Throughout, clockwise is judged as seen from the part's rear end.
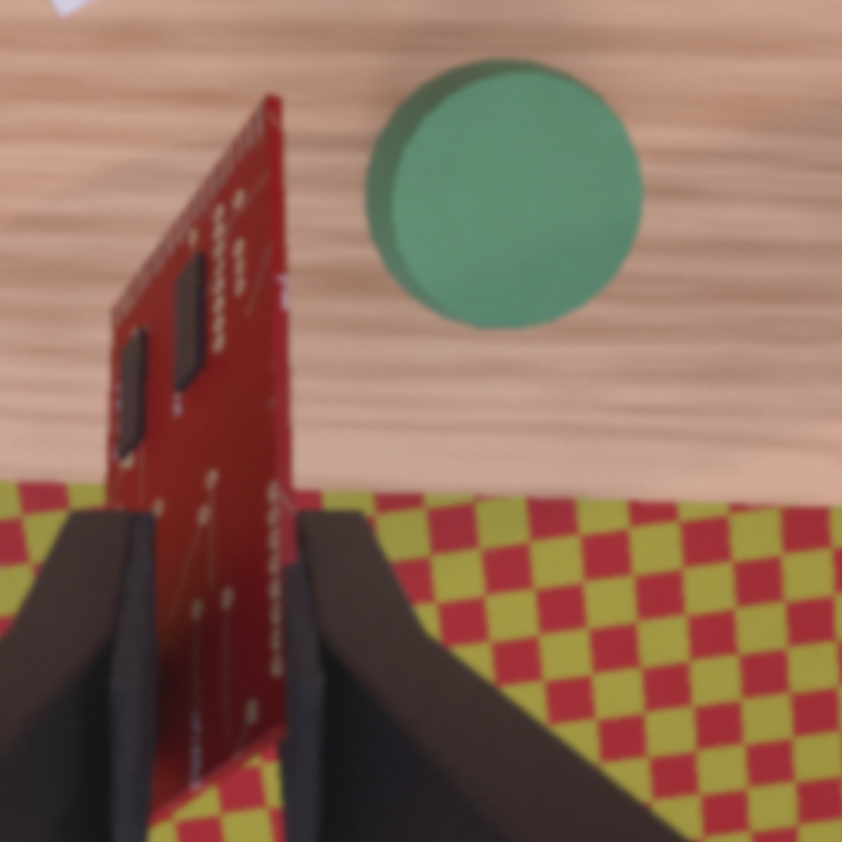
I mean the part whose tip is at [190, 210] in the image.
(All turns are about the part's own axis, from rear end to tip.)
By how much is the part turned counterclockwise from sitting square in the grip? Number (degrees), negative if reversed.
-26
